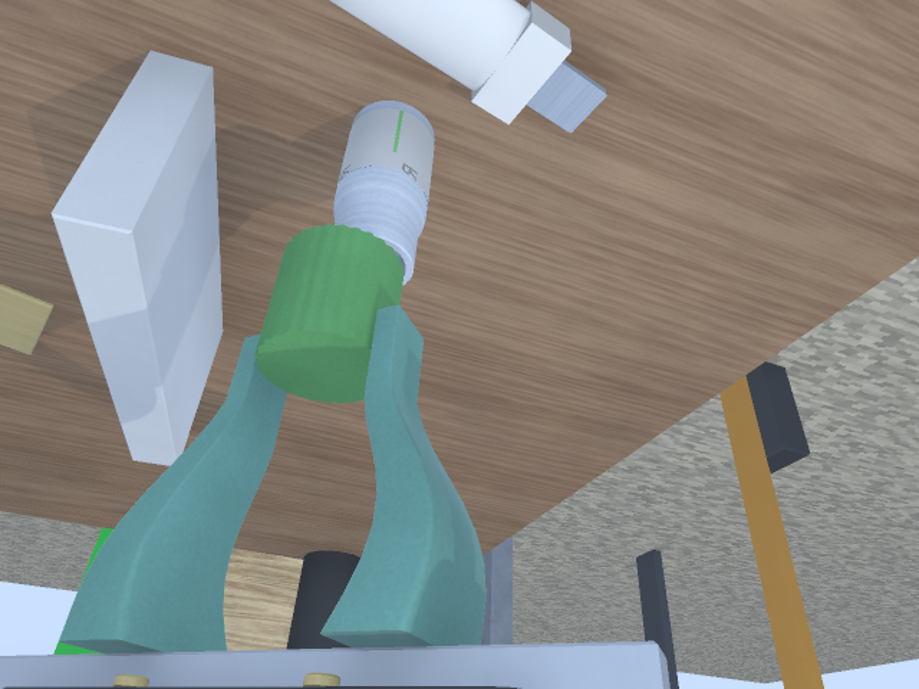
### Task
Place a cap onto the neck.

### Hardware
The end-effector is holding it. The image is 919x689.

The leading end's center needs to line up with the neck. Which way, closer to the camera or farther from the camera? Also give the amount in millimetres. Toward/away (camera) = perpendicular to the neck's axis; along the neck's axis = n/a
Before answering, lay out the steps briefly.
Leading end at [344, 267], neck at [370, 265]
Gap along the axis ≈ 8.8 mm
Pushed straight on, it lands at [349, 241]
Its miss has a component of 19.8 px closer to the camera
Scale that way ≈ 2.72 px/mm
Offset = 19.8 / 2.72 = 7.3 mm
Answer: 7.3 mm farther
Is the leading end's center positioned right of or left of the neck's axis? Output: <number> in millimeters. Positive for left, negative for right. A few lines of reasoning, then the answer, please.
Leading end at [344, 267], neck at [370, 265]
Gap along the axis ≈ 8.8 mm
Pushed straight on, it lands at [349, 241]
Its miss has a component of 25.1 px left
Scale that way ≈ 4.07 px/mm
Offset = 25.1 / 4.07 = 6.2 mm
Answer: 6.2
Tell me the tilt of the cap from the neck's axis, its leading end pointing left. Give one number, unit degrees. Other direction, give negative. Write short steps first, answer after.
Leading end at [344, 267]
20 mm back along its center line: [330, 336]
If it were straight, that would be at [330, 335]
The difference has a component of 0.3 px right
At about 4.67 px/mm, that's 0.3 / 4.67 = 0.1 mm
Its tail end leans asin(0.1 / 20) = 0° that way
Answer: 0
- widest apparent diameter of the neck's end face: 84 px
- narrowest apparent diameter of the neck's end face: 55 px
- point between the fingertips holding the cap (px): [334, 331]
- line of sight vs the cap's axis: 49 deg
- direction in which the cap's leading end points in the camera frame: [0.05, -0.82, 0.58]
